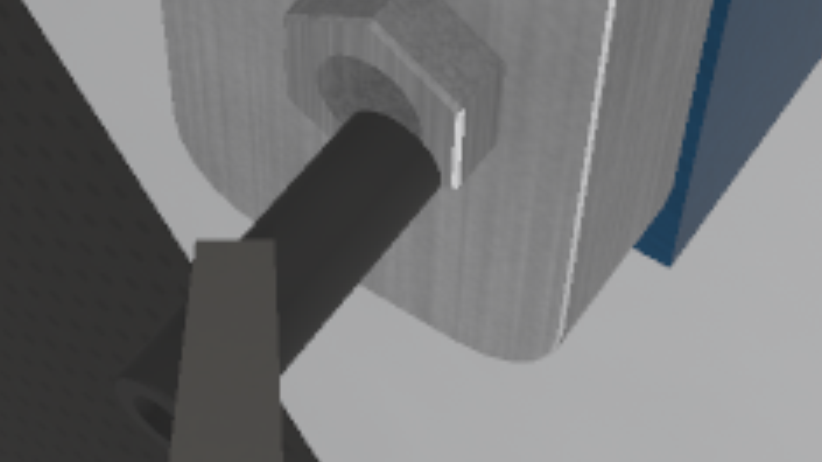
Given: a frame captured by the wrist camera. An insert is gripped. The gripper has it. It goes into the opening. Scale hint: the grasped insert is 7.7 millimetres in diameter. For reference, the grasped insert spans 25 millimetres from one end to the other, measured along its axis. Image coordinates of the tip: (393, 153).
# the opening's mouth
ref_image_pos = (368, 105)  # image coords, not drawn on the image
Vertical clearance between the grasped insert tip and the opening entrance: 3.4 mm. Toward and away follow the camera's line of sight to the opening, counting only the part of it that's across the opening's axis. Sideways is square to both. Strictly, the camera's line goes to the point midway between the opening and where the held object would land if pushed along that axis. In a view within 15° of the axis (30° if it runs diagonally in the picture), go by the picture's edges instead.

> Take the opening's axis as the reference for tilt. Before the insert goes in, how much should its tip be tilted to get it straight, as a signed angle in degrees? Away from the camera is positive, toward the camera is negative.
+2°

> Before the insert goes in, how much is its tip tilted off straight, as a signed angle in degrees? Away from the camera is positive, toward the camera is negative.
-2°

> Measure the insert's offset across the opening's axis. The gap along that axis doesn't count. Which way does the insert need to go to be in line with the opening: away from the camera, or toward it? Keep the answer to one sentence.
It needs to go away from the camera.

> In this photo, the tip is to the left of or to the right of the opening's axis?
Right

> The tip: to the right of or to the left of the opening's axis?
Right
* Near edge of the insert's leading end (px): (413, 133)
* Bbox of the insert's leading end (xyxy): [348, 110, 440, 195]
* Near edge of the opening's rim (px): (390, 78)
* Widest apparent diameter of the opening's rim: 127 px
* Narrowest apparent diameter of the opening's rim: 67 px
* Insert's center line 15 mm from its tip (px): (257, 309)
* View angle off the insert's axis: 61°
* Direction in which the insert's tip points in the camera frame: [0.59, -0.64, 0.50]
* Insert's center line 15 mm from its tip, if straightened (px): (259, 306)
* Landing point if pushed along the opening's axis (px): (421, 121)
